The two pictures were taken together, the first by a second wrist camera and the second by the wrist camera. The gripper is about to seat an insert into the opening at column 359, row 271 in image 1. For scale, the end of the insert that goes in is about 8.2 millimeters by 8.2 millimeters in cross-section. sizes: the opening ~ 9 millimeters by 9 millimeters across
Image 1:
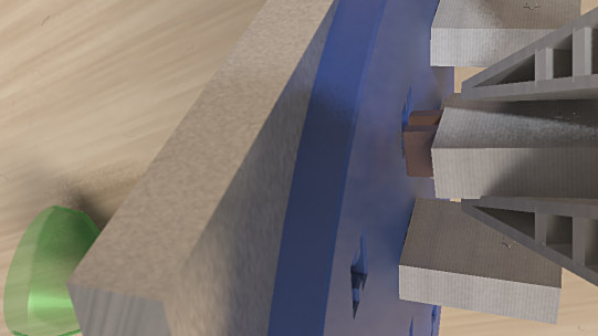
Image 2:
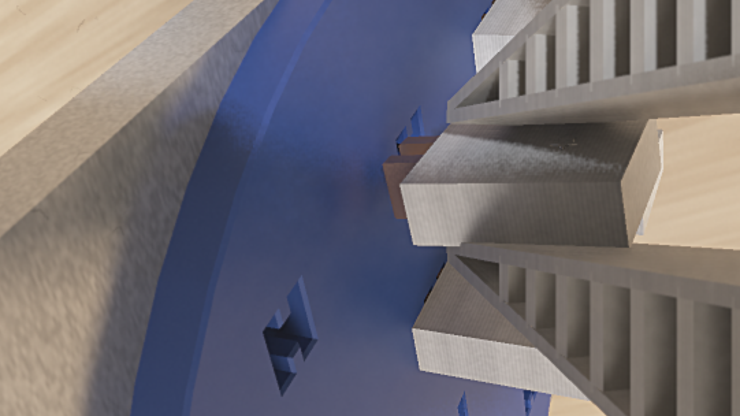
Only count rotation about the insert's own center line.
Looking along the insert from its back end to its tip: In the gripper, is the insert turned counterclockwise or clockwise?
Counterclockwise
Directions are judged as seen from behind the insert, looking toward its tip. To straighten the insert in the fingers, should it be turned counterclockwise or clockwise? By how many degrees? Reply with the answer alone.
27° clockwise
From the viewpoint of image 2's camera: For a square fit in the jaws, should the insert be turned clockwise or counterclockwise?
Clockwise
